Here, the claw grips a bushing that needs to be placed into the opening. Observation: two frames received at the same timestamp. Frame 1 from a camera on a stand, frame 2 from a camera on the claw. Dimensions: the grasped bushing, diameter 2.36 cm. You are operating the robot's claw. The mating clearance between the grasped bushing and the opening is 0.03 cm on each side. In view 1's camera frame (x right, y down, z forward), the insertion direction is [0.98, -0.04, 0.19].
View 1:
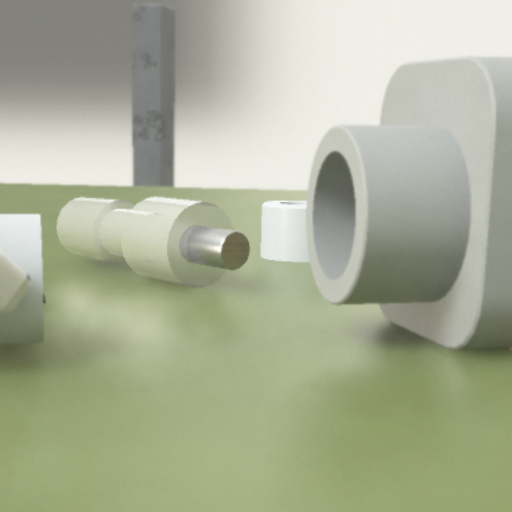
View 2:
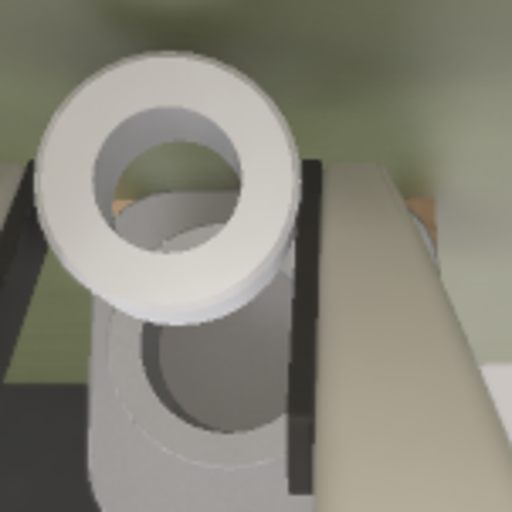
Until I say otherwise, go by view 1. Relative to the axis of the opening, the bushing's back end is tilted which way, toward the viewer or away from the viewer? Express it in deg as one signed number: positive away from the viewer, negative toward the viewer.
+3.7
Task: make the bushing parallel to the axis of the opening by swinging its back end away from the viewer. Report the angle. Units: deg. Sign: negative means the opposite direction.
-3.7
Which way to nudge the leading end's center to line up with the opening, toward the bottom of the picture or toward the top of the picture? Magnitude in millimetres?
Up, 10.6 mm
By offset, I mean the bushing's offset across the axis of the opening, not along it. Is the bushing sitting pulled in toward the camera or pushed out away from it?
Pushed out away from the camera, 1.4 mm.
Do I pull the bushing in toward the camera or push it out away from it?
Pull it in toward the camera, 1.4 mm.
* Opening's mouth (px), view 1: (333, 216)
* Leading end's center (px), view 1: (41, 278)
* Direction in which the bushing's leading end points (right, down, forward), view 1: [0.99, -0.03, 0.12]
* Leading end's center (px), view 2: (179, 206)
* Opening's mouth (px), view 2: (229, 343)
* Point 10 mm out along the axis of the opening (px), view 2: (222, 339)
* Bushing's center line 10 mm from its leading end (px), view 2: (172, 190)
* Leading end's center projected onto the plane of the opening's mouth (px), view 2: (231, 264)
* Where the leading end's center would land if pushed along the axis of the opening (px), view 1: (330, 272)
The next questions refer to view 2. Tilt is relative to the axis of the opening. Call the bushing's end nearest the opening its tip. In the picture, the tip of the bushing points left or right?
left
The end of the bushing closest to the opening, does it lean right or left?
It leans left.
